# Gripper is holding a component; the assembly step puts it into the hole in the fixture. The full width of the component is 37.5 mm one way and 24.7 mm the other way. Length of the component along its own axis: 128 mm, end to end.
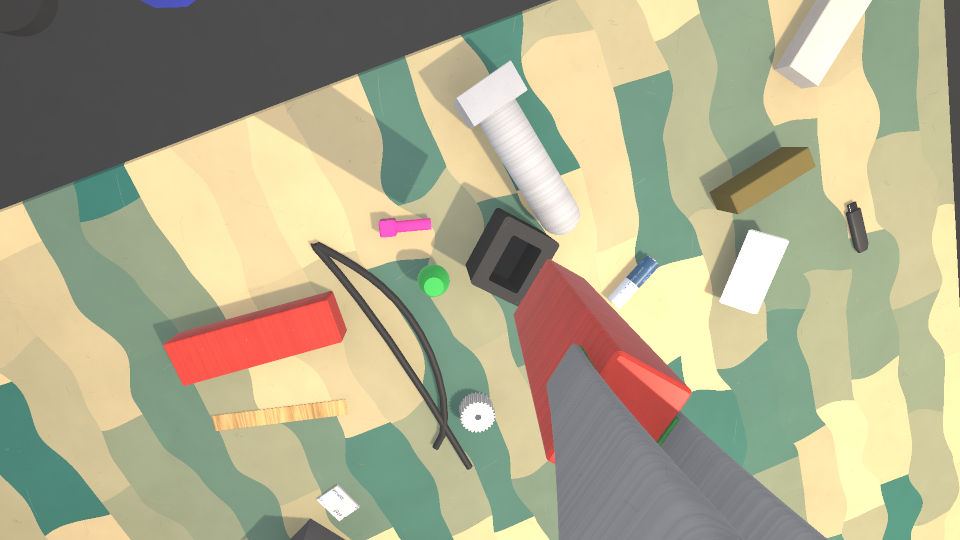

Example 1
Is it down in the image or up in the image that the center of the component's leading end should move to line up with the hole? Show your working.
Tip at [549, 297], hole at [515, 264]
Gap along the axis ≈ 89.0 mm
Pushed straight in, it lands at [517, 259]
Its miss has a component of 5.7 px up in the image
Scale that way ≈ 1.32 px/mm
Offset = 5.7 / 1.32 = 4.3 mm
Answer: down

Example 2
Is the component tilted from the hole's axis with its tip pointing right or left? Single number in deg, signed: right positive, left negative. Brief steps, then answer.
Tip at [549, 297]
50 mm back along its center line: [565, 329]
If it were straight, that would be at [578, 333]
The difference has a component of 12.5 px left
At about 2.22 px/mm, that's 12.5 / 2.22 = 5.6 mm
Its tail end leans asin(5.6 / 50) = 6° that way, so its tip points right
Answer: 6

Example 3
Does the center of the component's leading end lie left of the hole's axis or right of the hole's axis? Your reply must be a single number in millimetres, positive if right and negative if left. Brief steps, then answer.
Tip at [549, 297], hole at [515, 264]
Gap along the axis ≈ 89.0 mm
Pushed straight in, it lands at [517, 259]
Its miss has a component of 2.5 px right
Scale that way ≈ 1.34 px/mm
Offset = 2.5 / 1.34 = 1.9 mm
Answer: 1.9

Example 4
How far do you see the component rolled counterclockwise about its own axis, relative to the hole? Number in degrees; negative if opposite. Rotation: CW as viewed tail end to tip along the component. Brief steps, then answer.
Across its tip, its midline runs from [532, 324] to [566, 270]
Matched to the hole, that would run from [533, 325] to [565, 269]
So it's rolled about 1° clockwise
Answer: -1

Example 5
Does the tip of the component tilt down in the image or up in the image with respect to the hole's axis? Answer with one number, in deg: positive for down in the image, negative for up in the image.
3

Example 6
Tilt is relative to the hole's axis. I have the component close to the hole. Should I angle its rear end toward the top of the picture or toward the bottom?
Bottom

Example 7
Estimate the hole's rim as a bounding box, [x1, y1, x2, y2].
[487, 234, 542, 294]

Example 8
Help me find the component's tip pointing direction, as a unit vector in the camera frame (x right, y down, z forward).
[0.00, -0.22, 0.98]

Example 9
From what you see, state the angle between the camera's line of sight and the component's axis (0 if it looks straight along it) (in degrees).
18
